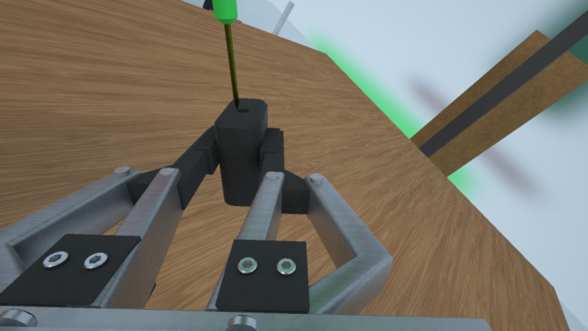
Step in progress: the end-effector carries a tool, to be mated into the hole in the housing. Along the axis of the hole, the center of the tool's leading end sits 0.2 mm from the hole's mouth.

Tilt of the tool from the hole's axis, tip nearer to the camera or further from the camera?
further

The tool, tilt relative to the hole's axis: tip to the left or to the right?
right

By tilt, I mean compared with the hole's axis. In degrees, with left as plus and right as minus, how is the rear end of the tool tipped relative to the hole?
+2°

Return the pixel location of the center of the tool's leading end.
(237, 109)

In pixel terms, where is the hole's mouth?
(243, 110)

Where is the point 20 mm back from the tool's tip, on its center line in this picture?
(232, 66)

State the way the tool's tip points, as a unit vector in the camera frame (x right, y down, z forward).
[-0.04, 0.76, 0.65]

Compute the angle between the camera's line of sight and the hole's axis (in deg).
71

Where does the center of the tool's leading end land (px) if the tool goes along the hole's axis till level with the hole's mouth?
(237, 110)

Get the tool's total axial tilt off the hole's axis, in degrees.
9
